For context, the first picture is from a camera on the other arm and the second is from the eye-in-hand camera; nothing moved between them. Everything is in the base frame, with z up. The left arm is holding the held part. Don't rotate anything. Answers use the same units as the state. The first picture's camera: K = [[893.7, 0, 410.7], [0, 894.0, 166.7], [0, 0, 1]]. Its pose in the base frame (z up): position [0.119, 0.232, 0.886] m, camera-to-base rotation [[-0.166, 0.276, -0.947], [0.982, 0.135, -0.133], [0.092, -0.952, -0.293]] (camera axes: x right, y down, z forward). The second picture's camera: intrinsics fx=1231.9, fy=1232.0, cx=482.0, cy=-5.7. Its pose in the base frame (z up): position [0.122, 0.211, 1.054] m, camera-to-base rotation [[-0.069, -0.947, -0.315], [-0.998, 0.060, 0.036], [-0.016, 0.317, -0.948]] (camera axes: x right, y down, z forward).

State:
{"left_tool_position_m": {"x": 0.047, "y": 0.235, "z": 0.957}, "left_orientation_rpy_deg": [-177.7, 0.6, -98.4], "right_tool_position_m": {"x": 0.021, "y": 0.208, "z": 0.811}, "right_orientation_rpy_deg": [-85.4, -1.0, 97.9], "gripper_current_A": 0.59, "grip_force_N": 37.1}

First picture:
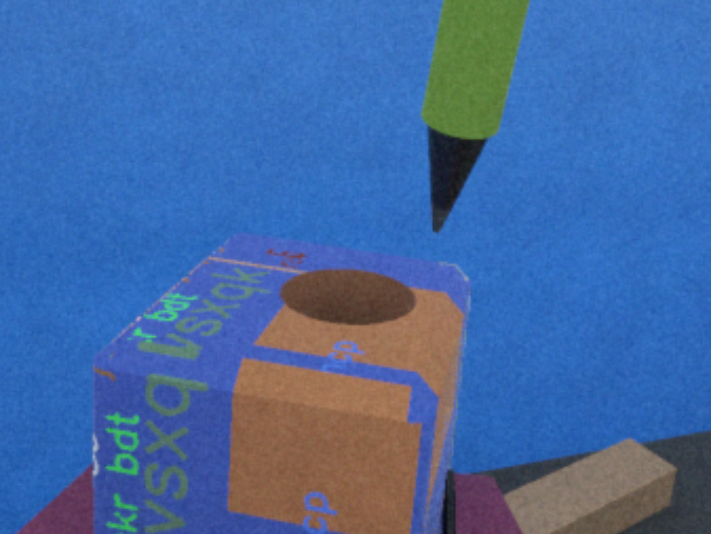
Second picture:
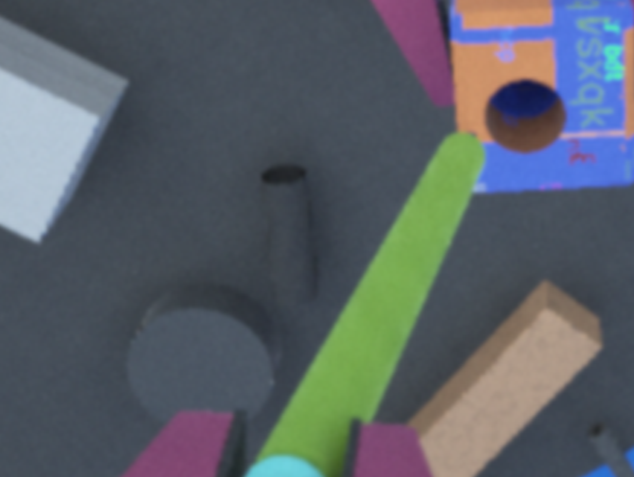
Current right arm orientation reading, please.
[-85.4, -1.0, 97.9]
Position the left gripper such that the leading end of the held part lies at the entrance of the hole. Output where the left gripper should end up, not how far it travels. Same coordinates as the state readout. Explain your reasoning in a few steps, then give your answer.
Now at {"x": 0.047, "y": 0.235, "z": 0.957}
Move by {"x": -0.002, "y": -0.009, "z": -0.010}
x: 0.047 - 0.002 = 0.045
y: 0.235 - 0.009 = 0.226
z: 0.957 - 0.010 = 0.947
So: {"x": 0.045, "y": 0.226, "z": 0.947}
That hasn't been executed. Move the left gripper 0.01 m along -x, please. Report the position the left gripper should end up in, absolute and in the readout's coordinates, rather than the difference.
{"x": 0.037, "y": 0.235, "z": 0.957}
